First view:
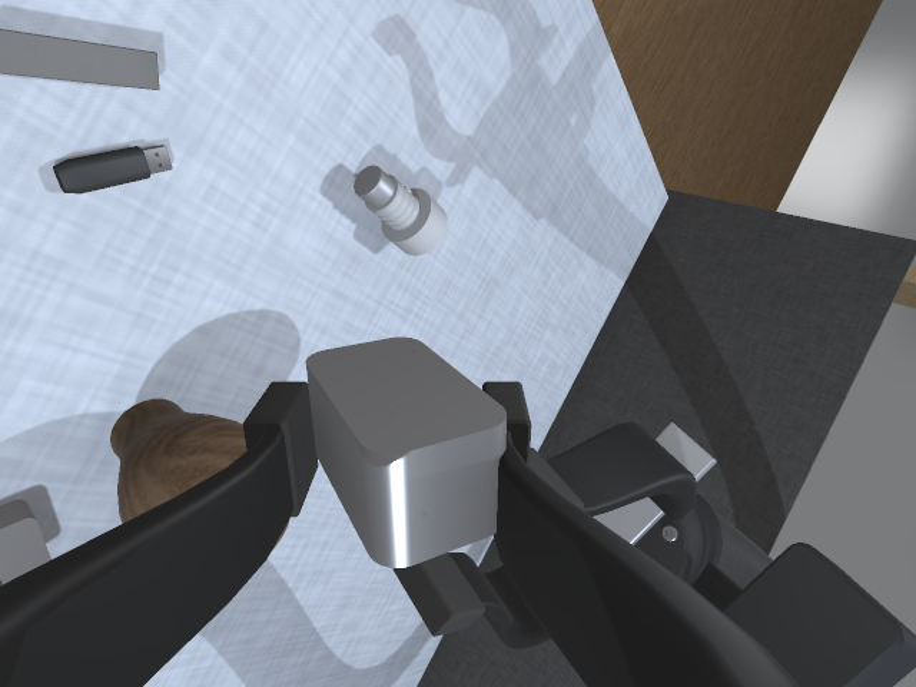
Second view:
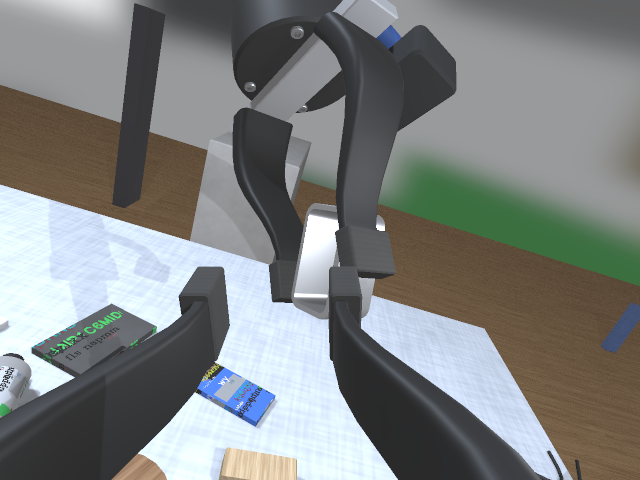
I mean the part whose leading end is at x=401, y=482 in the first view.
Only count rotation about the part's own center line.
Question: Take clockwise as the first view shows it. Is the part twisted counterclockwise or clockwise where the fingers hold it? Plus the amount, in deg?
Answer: counterclockwise, 28°
